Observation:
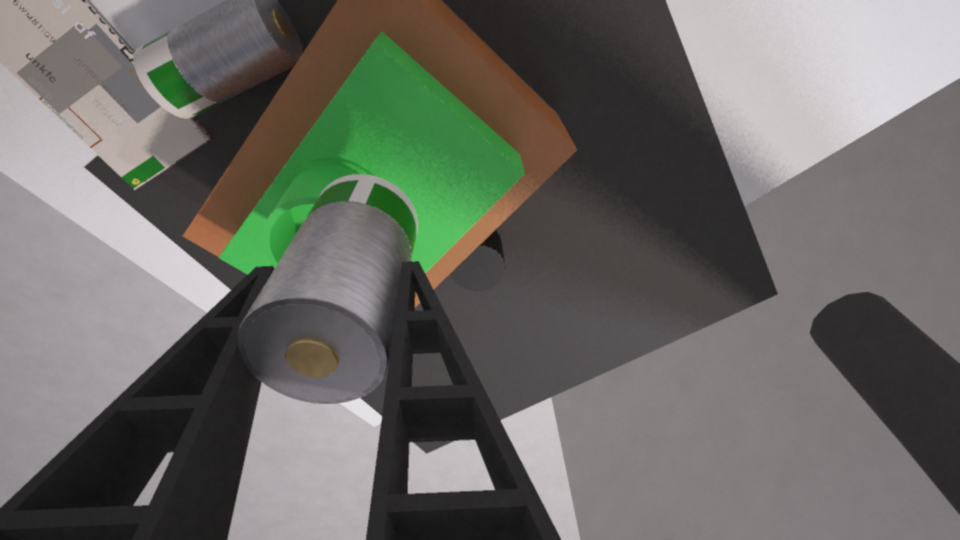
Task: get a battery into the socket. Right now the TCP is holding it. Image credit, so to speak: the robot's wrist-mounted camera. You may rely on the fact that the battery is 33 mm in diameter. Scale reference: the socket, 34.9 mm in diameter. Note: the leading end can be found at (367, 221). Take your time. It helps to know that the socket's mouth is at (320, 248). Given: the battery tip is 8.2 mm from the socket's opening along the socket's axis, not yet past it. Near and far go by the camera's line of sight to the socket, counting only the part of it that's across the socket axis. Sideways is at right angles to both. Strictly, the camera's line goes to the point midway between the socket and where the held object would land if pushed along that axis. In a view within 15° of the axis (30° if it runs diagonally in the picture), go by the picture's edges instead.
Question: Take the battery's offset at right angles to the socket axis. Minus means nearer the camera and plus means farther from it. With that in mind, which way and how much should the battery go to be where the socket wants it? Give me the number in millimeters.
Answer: +22.0 mm
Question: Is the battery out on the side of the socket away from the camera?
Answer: No
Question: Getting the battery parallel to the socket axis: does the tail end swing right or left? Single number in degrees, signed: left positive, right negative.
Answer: -2
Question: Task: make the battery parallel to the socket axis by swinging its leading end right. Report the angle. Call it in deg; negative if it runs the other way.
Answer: -2
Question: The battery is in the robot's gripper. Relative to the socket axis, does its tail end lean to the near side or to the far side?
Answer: Far side
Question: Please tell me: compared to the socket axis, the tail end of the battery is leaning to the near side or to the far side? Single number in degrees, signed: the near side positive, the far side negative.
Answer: -2
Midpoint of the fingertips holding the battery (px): (341, 274)
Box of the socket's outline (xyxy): [269, 204, 370, 288]
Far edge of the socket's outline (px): (307, 285)
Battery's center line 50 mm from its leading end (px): (326, 323)
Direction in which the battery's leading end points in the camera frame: [0.01, -0.57, 0.82]
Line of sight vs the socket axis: 35°
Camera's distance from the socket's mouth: 18.4 cm
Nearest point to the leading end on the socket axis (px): (315, 261)
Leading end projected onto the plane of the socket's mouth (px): (370, 209)
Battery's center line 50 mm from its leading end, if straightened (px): (336, 321)
